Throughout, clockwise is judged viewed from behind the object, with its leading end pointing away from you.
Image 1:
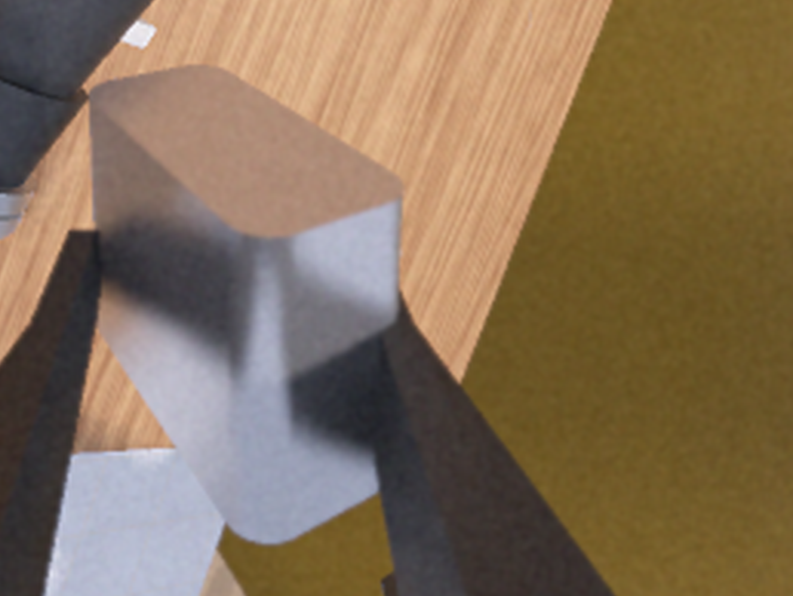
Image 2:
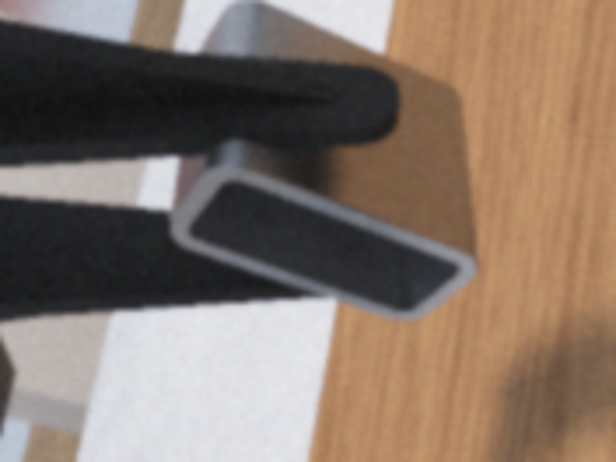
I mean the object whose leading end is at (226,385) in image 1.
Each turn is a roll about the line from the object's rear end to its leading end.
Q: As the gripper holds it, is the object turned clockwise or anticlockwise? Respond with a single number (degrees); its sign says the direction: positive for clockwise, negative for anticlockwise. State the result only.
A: -30.0

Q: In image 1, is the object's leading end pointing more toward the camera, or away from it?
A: Away
